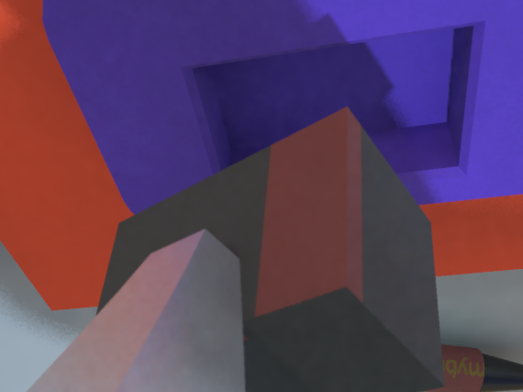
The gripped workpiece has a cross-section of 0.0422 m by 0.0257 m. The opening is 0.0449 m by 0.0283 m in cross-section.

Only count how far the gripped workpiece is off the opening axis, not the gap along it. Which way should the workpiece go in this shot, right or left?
It should go right.

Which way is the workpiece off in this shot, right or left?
It's off to the left.

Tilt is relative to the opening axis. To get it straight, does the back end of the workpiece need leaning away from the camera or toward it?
Toward the camera

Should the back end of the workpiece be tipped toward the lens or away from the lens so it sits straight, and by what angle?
Toward the lens, 2°

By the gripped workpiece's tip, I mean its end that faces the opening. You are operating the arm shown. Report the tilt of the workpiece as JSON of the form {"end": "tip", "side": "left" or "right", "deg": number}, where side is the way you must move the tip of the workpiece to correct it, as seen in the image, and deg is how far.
{"end": "tip", "side": "left", "deg": 3}

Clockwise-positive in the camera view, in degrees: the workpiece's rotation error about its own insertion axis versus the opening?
-26°
